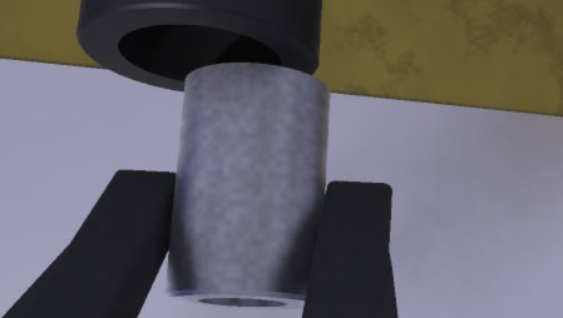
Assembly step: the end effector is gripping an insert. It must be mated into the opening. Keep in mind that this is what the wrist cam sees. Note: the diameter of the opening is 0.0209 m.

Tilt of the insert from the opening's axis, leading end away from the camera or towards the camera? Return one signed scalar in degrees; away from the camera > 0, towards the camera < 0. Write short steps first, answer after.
Leading end at (258, 89)
20 mm back along its center line: (248, 230)
If it were straight, that would be at (248, 230)
The difference has a component of 0.0 px towards the camera
At about 1.34 px/mm, that's 0.0 / 1.34 = 0.0 mm
Its back end leans asin(0.0 / 20) = 0° that way
Answer: 0

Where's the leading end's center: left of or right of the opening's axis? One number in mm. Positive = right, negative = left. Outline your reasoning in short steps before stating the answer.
Leading end at (258, 89), opening at (201, 57)
Gap along the axis ≈ 1.6 mm
Pushed straight in, it lands at (259, 78)
Its miss has a component of 59.5 px right
Scale that way ≈ 7.56 px/mm
Offset = 59.5 / 7.56 = 7.9 mm
Answer: 7.9

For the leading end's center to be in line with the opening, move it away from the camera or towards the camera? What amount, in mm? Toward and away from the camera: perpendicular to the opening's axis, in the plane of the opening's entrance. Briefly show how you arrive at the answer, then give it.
Leading end at (258, 89), opening at (201, 57)
Gap along the axis ≈ 1.6 mm
Pushed straight in, it lands at (259, 78)
Its miss has a component of 14.9 px away from the camera
Scale that way ≈ 2.61 px/mm
Offset = 14.9 / 2.61 = 5.7 mm
Answer: Towards, 5.7 mm

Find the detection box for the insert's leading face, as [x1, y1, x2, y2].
[185, 62, 330, 112]

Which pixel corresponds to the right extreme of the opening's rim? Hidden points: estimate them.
(281, 66)

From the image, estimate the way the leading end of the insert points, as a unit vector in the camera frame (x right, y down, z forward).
[0.02, -0.97, 0.25]

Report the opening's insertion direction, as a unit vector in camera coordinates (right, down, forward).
[0.02, -0.97, 0.25]

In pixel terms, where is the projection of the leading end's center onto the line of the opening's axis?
(200, 69)
